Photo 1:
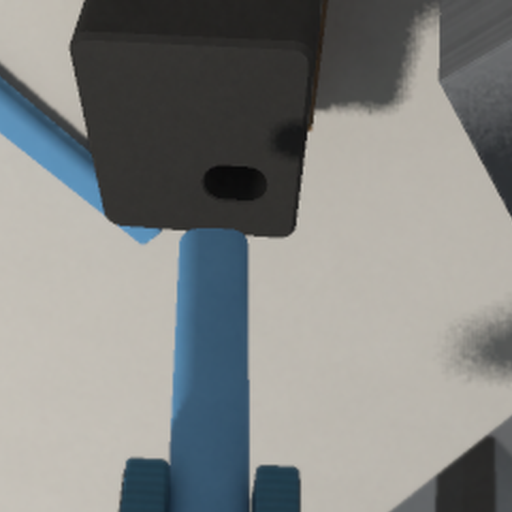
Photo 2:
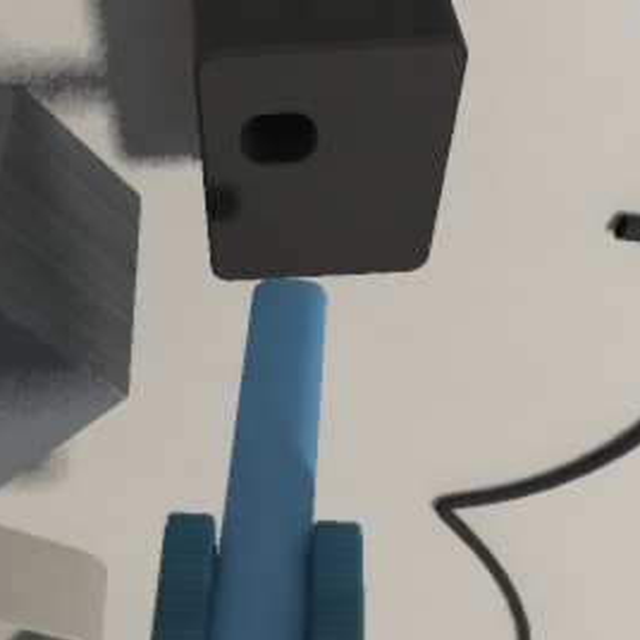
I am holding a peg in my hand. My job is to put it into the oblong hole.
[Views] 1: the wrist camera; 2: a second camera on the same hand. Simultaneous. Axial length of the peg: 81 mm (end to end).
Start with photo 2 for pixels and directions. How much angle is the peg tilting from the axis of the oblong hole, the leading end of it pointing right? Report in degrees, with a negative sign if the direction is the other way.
7

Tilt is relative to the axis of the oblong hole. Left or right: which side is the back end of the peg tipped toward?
Left

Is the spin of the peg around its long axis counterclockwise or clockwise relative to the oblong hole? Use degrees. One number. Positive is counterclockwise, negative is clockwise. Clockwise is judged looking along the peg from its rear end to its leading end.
-3

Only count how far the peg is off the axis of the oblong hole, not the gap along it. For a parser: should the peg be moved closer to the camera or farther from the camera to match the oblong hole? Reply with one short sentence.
It should be moved closer to the camera.

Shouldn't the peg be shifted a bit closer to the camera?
Yes
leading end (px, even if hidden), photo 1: (213, 243)
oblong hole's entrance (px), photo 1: (235, 185)
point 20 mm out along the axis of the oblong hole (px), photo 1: (223, 250)
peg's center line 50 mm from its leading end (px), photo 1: (209, 466)
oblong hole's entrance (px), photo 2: (278, 140)
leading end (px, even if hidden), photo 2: (289, 296)
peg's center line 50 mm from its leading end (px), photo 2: (267, 521)
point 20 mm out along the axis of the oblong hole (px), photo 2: (283, 205)
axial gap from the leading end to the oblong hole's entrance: 29.5 mm
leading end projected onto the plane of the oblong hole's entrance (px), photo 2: (281, 197)
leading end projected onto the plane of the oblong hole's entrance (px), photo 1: (232, 139)

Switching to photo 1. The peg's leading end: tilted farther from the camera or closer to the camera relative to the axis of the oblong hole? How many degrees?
farther, 1°

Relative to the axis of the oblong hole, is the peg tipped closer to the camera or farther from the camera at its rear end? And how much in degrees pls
closer, 1°

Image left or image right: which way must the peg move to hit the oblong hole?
Image right
